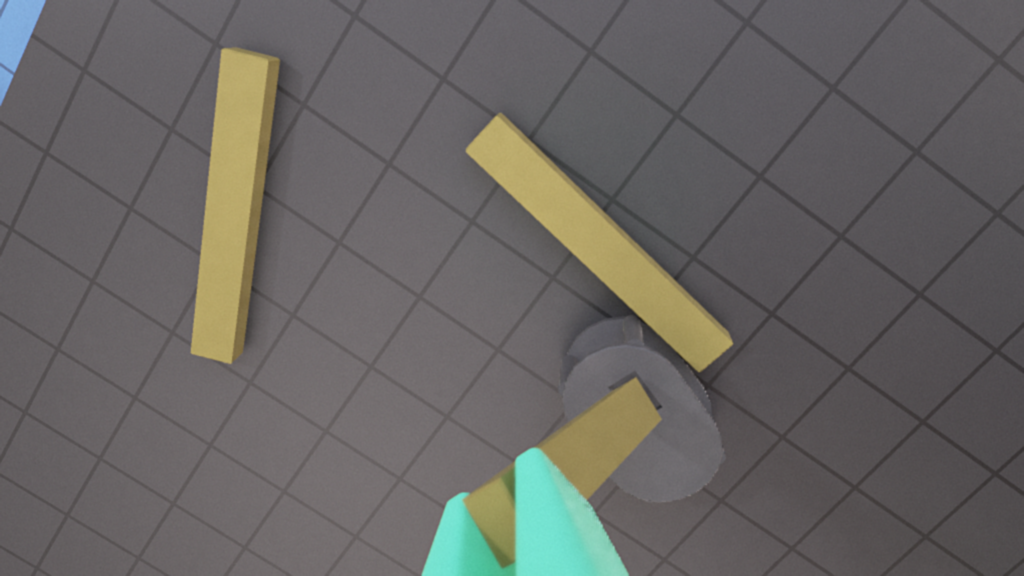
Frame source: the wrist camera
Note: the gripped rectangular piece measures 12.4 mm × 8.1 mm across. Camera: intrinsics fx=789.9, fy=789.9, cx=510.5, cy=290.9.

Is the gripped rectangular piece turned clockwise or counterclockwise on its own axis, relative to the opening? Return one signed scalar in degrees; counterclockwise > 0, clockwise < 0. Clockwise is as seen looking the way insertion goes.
0
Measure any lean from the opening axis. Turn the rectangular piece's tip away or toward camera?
toward
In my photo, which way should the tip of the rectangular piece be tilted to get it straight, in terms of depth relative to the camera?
Toward the camera
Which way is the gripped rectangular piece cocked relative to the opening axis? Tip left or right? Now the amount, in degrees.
15 degrees right
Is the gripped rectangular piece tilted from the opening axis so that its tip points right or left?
Right
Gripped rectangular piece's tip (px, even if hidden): [636, 405]
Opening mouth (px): [635, 397]
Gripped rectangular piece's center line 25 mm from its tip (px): [610, 427]
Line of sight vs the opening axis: 27 degrees
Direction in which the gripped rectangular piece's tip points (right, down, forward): [0.39, -0.08, 0.92]
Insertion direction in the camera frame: [0.10, -0.32, 0.94]
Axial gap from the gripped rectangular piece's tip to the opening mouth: 4.6 mm
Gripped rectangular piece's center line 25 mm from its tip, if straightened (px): [641, 455]
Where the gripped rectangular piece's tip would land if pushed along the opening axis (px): [635, 397]
